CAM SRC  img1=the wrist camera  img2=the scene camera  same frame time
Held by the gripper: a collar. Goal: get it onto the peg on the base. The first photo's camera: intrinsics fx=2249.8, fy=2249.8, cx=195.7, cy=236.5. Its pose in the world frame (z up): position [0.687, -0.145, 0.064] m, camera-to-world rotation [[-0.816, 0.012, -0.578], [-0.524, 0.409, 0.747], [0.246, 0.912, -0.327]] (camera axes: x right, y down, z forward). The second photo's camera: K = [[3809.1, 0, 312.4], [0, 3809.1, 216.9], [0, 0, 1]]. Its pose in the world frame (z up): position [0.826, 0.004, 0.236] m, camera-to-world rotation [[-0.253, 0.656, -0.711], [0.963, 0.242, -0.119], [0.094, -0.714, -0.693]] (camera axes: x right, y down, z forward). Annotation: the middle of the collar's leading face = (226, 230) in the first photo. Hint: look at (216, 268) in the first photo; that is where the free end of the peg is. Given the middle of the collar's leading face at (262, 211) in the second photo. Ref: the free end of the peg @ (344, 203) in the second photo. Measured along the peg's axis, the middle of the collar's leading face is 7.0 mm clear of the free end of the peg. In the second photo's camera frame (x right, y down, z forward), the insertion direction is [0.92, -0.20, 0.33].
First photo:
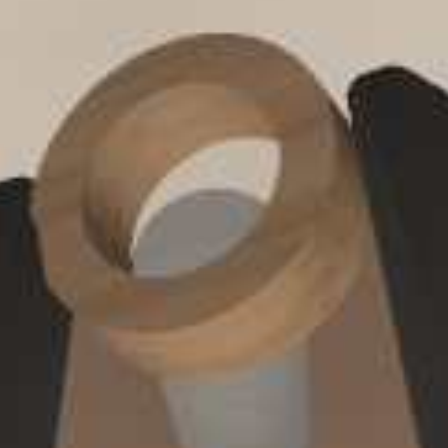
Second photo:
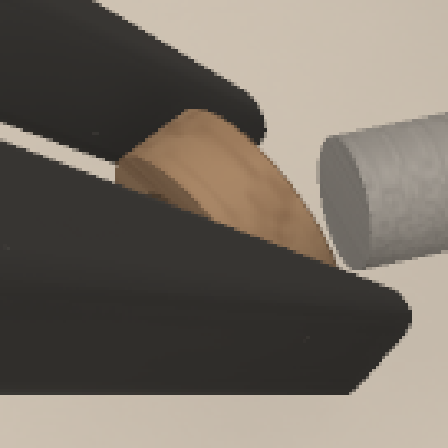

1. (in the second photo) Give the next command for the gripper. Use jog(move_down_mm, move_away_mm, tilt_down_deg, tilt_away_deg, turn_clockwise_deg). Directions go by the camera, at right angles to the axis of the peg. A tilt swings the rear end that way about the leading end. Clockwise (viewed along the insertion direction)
jog(0.8, -0.8, -24, 2, 0)
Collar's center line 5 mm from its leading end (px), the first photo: (193, 194)
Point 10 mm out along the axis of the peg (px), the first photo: (207, 219)
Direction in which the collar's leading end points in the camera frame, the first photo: [0.42, 0.45, 0.79]
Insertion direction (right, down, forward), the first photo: [0.06, 0.32, 0.94]
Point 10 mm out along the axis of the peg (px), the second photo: (233, 226)
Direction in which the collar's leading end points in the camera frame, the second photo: [0.75, -0.57, 0.32]
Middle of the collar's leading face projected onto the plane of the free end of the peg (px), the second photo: (339, 194)
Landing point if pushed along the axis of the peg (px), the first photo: (231, 264)
